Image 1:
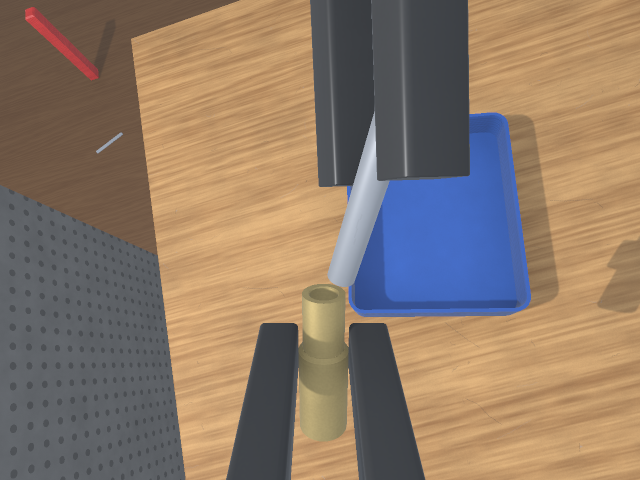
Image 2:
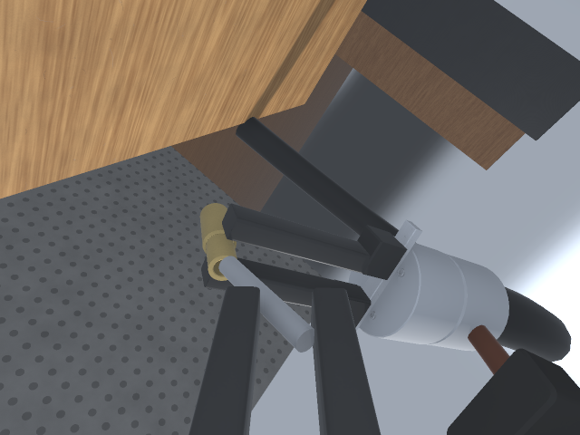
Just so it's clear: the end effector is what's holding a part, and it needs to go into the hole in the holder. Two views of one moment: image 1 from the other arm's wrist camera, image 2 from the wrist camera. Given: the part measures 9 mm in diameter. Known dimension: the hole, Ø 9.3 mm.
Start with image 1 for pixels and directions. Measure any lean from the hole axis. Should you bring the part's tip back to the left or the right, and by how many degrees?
The right, 12.1°
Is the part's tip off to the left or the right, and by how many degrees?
The left, 12.1°
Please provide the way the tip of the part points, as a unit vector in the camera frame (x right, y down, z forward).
[-0.20, 0.77, 0.60]
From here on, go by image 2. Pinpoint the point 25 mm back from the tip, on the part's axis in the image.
(257, 293)
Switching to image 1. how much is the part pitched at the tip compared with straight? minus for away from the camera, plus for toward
-17.9°
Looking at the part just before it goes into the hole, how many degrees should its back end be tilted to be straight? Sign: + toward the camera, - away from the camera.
-17.9°
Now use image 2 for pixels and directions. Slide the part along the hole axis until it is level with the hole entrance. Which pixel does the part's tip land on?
(226, 258)
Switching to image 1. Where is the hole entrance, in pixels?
(323, 293)
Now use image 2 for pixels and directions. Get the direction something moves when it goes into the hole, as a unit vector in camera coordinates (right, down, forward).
[-0.24, -0.46, 0.85]
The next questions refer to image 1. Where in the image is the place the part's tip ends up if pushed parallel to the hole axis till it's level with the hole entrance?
(340, 292)
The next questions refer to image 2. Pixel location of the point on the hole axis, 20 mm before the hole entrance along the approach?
(228, 295)
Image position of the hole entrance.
(223, 268)
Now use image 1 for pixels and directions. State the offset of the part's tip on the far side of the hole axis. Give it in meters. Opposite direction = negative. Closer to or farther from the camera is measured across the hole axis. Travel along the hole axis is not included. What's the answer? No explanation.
0.0008
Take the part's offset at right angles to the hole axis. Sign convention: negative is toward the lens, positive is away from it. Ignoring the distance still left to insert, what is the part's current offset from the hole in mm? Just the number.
0.8
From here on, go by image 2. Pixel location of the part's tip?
(228, 265)
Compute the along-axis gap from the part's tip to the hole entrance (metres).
0.0055 m
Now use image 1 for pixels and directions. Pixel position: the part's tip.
(341, 276)
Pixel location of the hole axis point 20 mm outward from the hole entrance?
(323, 234)
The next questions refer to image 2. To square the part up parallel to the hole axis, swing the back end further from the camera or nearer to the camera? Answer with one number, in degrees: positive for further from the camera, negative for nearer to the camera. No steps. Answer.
1.1
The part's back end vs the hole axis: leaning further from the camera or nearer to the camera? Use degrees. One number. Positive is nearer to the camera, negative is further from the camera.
1.1
